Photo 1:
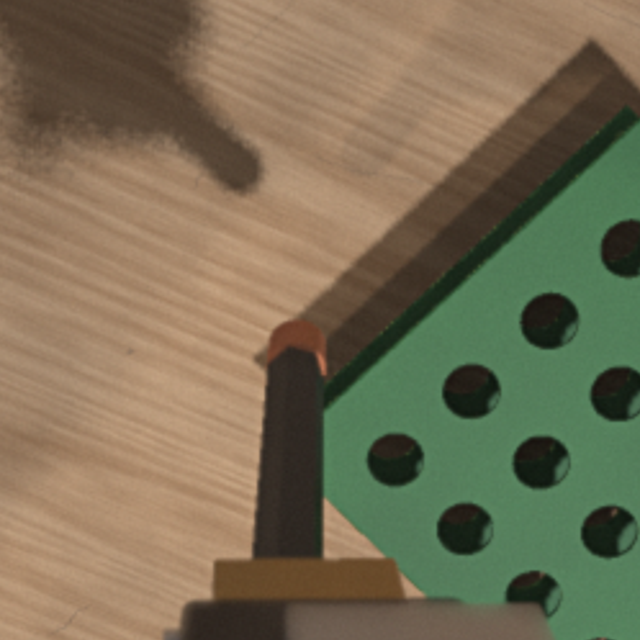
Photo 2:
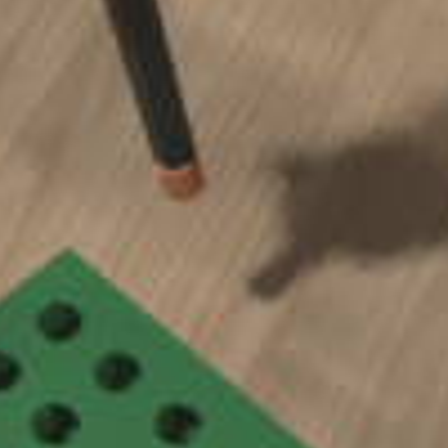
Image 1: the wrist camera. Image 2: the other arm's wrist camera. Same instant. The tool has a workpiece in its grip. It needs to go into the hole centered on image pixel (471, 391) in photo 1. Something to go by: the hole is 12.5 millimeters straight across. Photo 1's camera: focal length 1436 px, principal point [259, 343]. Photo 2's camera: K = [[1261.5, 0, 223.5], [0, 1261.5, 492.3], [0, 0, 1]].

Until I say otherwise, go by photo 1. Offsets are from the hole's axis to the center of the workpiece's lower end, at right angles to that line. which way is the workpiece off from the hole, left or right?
left

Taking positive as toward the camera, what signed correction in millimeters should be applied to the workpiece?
-25 mm

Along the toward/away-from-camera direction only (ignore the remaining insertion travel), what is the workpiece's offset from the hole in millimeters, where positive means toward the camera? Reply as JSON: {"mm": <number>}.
{"mm": 25}

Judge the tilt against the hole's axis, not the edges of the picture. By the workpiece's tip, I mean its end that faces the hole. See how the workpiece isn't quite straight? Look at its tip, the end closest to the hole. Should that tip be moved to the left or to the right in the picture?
Left

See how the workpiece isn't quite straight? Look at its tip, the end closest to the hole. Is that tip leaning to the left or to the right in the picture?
Right

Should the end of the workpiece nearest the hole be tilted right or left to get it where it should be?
left

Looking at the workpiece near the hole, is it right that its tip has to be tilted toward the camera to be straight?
No

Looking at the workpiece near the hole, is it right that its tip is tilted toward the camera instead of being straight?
Yes

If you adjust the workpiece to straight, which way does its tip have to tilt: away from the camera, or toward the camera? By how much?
Away from the camera, 11 degrees
